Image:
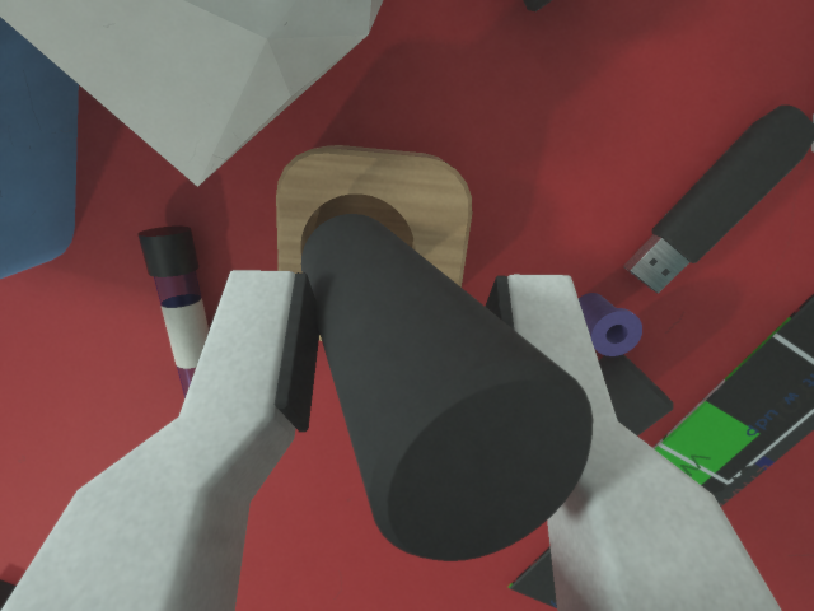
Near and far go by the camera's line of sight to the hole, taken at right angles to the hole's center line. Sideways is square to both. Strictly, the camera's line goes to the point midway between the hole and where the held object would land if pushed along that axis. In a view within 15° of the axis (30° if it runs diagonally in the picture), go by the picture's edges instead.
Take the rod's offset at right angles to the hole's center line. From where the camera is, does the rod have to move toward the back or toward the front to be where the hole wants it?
front

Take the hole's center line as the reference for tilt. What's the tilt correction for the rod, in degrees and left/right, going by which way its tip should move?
16.3° right

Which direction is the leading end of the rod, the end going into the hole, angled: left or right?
left

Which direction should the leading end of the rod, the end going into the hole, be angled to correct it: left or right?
right

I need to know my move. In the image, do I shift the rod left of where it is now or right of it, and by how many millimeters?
Right of it, 0.8 mm

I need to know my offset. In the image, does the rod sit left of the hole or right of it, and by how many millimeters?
Left of it, 0.8 mm
